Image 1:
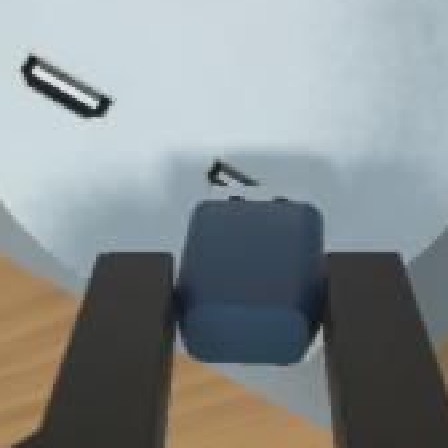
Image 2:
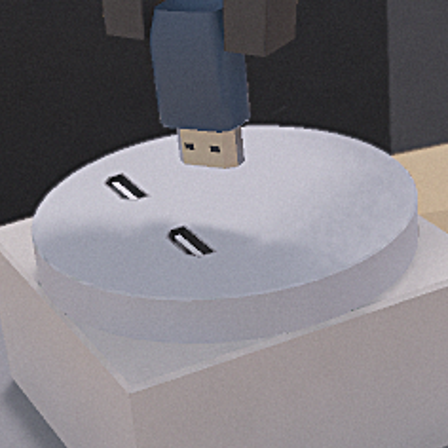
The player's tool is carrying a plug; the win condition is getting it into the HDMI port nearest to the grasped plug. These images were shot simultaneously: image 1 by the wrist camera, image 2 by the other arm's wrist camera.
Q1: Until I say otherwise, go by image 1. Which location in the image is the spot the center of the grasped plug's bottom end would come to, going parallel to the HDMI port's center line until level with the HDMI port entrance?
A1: [262, 150]

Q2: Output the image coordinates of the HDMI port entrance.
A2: [248, 194]

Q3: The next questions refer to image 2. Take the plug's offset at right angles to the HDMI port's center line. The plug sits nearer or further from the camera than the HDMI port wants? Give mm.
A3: Further, 5.2 mm.

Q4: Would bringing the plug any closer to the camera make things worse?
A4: No

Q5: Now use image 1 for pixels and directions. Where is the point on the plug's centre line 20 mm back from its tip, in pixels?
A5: [252, 275]

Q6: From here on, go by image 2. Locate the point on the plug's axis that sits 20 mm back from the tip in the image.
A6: [199, 68]

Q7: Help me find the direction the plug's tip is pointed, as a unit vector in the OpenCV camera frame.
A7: [0.14, 0.84, 0.52]

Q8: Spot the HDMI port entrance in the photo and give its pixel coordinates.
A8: [188, 242]

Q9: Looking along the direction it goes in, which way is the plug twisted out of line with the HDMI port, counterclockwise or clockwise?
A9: It's twisted 32.7° counterclockwise out of line.

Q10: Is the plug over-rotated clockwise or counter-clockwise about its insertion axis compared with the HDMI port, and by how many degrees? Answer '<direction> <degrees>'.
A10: counter-clockwise 32.7

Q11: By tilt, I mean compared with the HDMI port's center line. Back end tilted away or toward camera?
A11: away

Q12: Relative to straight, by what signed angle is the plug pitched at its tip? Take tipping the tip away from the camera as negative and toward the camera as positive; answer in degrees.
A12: +2.3°

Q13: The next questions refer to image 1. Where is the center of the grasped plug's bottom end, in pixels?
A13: [260, 199]

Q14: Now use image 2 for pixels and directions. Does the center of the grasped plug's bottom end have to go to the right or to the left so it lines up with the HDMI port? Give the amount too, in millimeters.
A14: 6.2 mm left

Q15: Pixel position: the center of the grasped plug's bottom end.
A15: [210, 163]

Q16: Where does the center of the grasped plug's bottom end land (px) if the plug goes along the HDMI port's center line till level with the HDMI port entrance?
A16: [216, 227]

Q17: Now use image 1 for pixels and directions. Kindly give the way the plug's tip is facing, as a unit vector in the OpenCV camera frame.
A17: [0.07, -0.32, 0.94]
